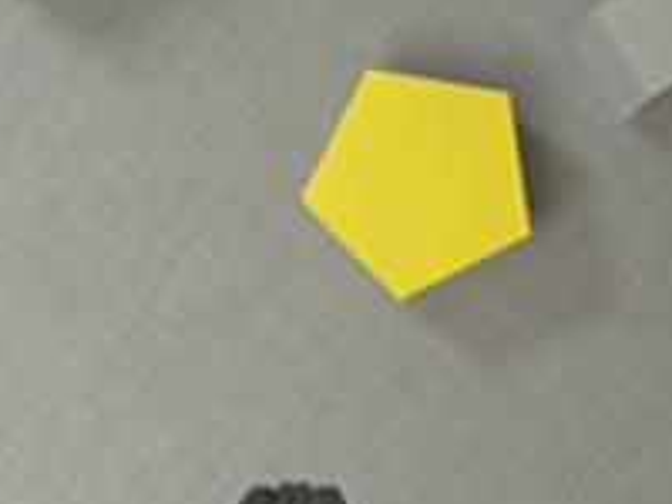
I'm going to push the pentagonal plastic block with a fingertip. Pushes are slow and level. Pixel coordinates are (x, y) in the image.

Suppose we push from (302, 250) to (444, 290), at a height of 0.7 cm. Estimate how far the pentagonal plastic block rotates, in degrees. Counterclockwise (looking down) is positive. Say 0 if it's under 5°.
24
